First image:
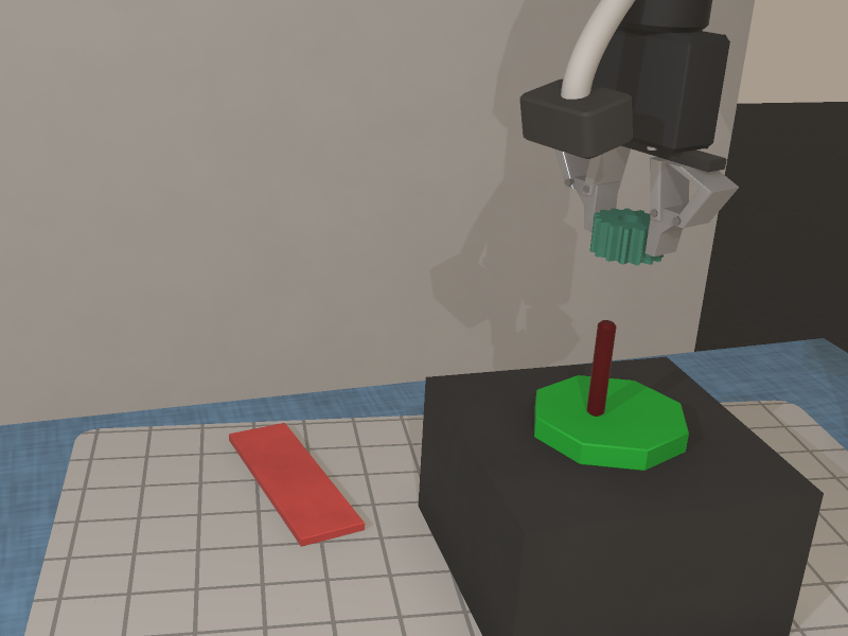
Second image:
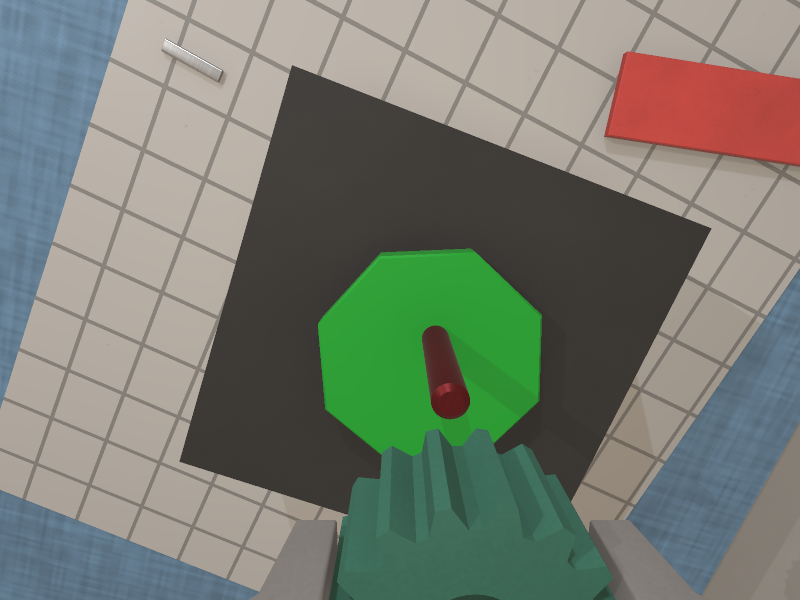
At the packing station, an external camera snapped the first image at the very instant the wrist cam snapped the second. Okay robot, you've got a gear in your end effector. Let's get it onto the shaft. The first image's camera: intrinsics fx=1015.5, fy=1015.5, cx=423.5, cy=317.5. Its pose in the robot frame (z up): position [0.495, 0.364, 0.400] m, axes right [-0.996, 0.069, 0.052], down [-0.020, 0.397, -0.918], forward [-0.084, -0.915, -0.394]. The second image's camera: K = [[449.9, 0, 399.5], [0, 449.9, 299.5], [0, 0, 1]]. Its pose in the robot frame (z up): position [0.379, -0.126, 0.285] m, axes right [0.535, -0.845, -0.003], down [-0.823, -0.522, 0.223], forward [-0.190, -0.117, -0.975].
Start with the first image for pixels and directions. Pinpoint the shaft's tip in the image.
(607, 322)

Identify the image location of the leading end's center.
(626, 252)

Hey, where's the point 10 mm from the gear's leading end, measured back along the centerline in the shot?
(628, 236)

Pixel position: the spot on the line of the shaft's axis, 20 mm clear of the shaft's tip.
(611, 290)

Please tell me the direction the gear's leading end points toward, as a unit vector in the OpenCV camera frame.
[-0.05, 0.92, 0.39]

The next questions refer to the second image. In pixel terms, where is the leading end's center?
(455, 530)

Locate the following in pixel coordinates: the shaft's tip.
(451, 404)

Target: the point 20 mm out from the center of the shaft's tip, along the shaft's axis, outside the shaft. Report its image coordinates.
(460, 443)

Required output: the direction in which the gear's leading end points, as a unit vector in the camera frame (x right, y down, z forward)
[0.00, -0.23, 0.97]

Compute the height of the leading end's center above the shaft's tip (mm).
43

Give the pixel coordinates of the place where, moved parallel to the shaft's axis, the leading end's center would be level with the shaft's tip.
(437, 415)

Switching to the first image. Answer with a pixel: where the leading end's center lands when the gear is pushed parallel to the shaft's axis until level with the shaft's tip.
(616, 323)

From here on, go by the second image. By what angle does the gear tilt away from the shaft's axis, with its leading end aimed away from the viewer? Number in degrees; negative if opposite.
-0.2

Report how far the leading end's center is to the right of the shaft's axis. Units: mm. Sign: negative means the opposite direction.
-4

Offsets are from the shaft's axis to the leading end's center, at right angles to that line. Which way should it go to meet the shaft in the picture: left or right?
Right

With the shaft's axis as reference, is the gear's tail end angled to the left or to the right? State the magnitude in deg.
0.1 deg right

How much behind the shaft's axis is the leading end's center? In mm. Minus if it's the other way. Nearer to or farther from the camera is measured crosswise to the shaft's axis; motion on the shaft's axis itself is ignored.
+3

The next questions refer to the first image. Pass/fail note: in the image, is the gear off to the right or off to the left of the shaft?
Off to the right
